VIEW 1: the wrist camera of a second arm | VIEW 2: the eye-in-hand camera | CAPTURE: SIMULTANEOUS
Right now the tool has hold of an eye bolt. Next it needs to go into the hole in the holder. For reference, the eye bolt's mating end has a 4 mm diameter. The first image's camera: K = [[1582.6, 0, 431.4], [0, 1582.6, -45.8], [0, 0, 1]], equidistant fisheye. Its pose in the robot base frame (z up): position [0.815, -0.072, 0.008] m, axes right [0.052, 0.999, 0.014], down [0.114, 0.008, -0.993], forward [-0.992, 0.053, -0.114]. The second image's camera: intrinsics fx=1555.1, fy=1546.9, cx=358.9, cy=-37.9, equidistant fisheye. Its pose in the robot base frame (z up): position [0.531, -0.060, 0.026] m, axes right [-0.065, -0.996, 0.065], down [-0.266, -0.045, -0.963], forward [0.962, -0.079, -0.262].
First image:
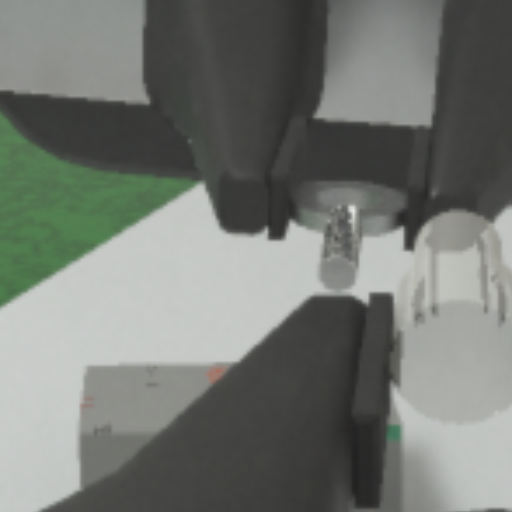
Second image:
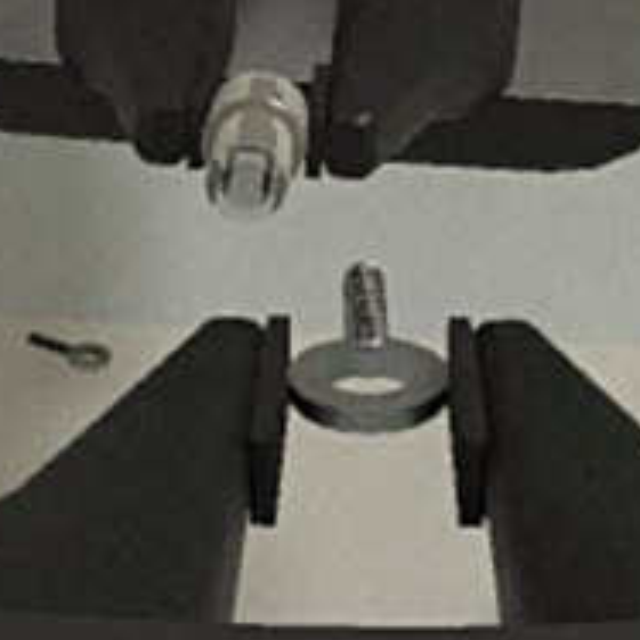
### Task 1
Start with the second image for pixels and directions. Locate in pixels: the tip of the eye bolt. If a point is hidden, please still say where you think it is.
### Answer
[363, 279]

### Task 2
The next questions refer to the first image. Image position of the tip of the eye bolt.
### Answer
[337, 274]

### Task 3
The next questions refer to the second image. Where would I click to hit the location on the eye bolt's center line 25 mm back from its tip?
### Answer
[369, 406]

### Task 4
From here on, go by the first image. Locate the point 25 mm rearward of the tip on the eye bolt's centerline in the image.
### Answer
[349, 198]

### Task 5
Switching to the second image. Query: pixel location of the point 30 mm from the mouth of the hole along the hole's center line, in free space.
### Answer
[224, 302]

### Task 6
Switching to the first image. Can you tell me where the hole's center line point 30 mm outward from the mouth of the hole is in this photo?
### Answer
[456, 150]

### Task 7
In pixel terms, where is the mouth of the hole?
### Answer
[458, 251]

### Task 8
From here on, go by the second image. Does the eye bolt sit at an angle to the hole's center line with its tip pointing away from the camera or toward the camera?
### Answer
toward

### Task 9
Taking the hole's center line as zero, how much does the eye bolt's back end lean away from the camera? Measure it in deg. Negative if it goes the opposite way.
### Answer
+2

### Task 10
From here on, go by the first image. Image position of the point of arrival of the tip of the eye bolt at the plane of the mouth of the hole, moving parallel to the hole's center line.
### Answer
[331, 307]

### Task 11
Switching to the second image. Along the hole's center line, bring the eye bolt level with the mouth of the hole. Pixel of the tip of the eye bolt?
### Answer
[362, 248]

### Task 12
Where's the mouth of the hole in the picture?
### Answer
[246, 185]

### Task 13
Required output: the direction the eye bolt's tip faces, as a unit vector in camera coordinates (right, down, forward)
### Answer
[-0.02, -0.22, 0.97]

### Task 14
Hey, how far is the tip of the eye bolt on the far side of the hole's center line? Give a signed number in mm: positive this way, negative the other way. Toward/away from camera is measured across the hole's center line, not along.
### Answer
+5.9

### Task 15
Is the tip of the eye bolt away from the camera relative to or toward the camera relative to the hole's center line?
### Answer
away
